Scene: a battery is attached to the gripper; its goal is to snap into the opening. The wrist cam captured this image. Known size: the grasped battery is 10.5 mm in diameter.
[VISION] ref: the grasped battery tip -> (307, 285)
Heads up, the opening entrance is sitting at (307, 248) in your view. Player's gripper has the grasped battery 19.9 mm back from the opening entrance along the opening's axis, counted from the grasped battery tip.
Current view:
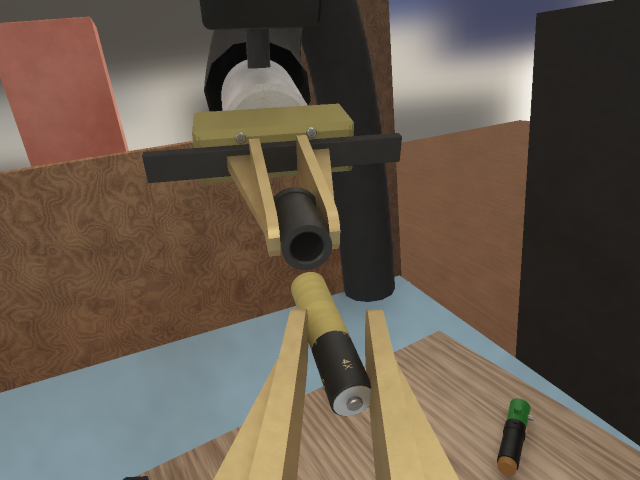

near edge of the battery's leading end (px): (303, 273)
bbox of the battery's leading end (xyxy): [291, 271, 323, 298]
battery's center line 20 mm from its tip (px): (325, 329)
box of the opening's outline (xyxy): [290, 233, 323, 262]
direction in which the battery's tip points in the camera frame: [-0.26, -0.50, 0.83]
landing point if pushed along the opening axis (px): (297, 253)

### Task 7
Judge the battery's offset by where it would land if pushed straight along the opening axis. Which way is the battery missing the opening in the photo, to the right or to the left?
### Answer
It's missing it to the left.

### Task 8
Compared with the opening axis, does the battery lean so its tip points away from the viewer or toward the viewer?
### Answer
toward

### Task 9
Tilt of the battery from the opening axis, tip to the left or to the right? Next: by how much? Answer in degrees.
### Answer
2° left

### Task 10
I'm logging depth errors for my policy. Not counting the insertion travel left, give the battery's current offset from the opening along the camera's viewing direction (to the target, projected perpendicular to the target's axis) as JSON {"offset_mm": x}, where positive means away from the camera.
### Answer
{"offset_mm": 0.9}

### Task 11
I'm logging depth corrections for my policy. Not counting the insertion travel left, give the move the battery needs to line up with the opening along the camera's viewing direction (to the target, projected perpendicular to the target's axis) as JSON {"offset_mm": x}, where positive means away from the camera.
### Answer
{"offset_mm": -0.9}
